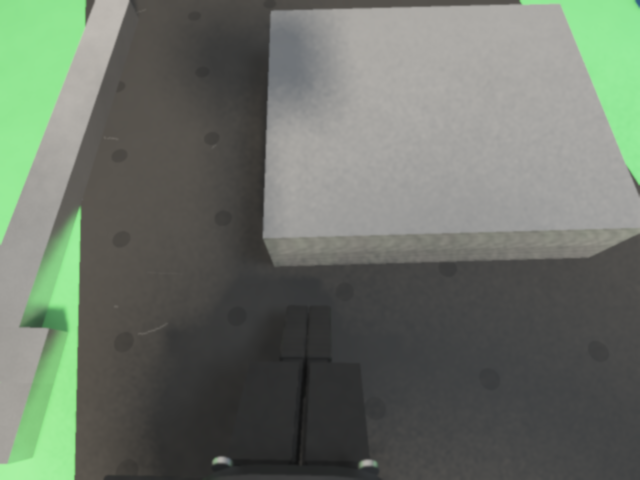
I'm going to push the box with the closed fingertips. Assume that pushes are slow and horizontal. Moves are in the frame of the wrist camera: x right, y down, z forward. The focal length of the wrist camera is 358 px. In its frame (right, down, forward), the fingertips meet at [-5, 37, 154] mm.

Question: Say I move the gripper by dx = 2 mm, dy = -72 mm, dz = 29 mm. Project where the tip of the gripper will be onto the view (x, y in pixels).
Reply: [314, 170]

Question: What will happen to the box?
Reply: It slides, and turns clockwise by about 20° (seen from above).

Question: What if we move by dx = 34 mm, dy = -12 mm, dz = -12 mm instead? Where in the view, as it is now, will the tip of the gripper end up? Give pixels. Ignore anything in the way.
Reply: [392, 301]
